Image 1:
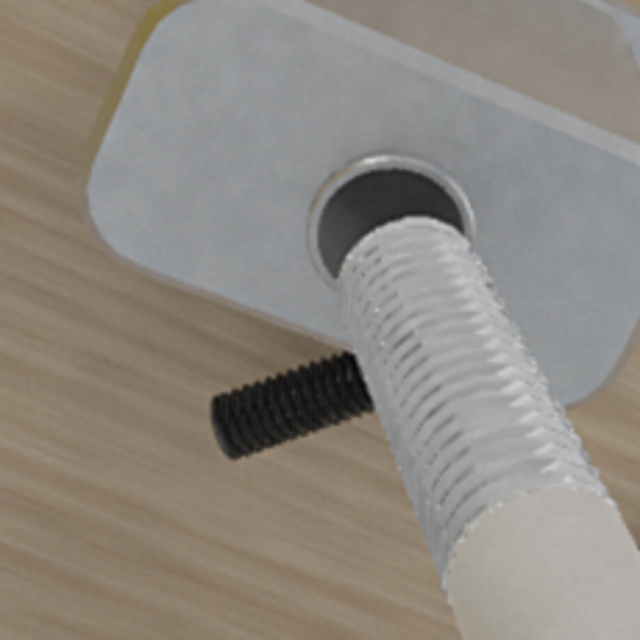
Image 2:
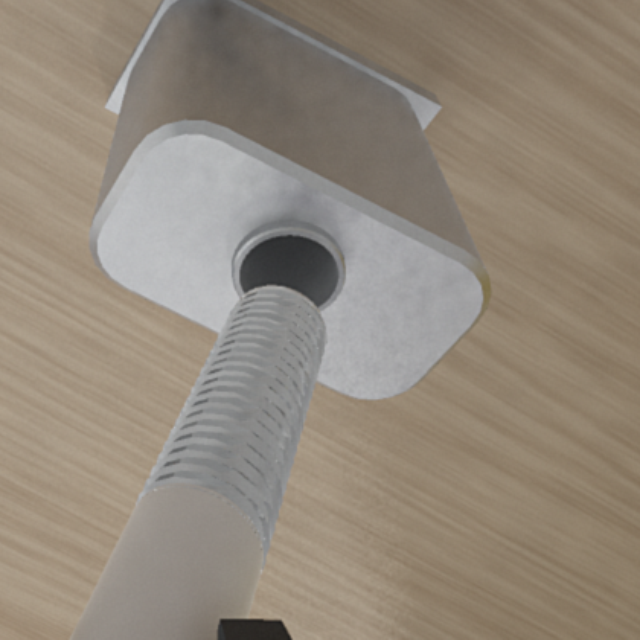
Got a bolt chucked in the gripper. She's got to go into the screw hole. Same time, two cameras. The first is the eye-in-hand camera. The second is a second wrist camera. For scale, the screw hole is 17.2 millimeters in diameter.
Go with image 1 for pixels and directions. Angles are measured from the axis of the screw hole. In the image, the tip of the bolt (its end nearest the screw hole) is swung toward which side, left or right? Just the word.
left
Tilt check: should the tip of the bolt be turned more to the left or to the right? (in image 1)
right
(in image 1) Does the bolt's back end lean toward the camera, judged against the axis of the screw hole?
no
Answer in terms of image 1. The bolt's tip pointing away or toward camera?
toward
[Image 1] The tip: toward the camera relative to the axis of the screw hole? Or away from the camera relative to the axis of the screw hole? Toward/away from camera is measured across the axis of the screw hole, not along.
toward
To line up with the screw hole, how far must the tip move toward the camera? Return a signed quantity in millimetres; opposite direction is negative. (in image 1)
-0.7
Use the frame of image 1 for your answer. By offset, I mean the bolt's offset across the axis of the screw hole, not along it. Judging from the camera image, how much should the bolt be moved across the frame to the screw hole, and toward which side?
2.4 mm toward the left
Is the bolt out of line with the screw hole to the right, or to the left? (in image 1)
right
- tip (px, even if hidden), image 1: (407, 279)
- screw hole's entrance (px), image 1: (391, 236)
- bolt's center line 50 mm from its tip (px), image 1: (536, 559)
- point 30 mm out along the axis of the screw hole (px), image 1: (376, 344)
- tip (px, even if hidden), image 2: (278, 327)
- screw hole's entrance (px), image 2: (288, 276)
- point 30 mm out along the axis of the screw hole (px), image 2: (301, 392)
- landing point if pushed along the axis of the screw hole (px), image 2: (274, 276)
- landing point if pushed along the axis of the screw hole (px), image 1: (412, 232)
